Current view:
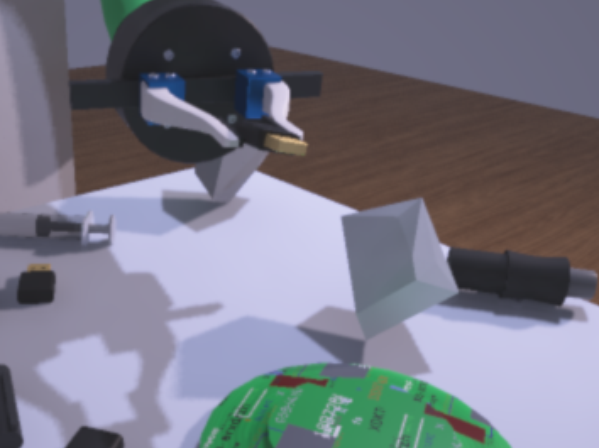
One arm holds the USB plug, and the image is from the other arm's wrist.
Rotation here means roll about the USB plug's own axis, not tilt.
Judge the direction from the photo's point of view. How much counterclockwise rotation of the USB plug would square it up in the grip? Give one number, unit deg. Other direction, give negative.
12
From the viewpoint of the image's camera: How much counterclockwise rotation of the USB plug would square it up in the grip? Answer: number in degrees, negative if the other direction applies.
12
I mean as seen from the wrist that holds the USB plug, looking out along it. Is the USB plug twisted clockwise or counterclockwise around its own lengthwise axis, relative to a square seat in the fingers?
Counterclockwise
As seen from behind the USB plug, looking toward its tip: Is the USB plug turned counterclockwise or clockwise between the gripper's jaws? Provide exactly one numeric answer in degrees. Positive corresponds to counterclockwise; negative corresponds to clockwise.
12
